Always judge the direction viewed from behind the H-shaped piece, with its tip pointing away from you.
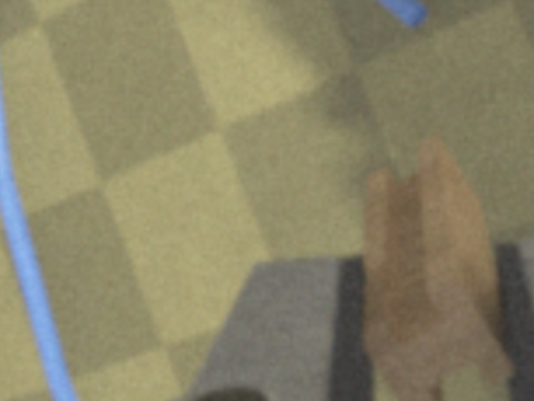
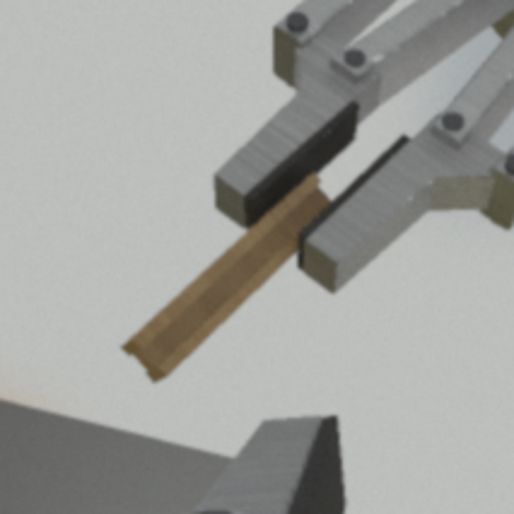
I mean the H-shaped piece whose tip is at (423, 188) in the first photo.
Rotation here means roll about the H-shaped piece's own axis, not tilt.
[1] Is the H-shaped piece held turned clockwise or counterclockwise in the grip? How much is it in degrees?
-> counterclockwise, 27°
